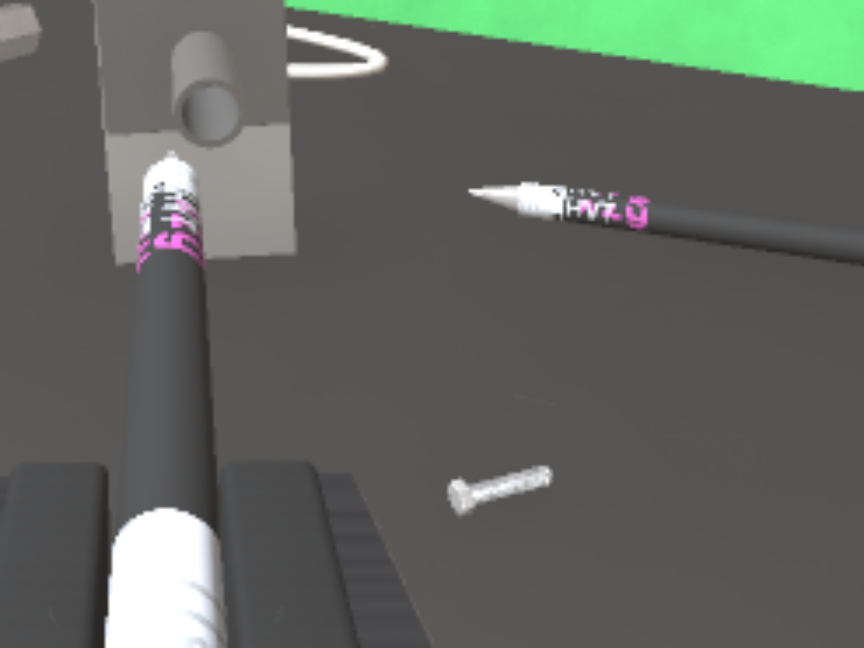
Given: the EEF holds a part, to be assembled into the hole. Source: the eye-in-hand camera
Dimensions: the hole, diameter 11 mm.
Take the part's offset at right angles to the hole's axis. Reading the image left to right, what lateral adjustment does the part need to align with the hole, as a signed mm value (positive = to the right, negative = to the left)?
+7.6 mm
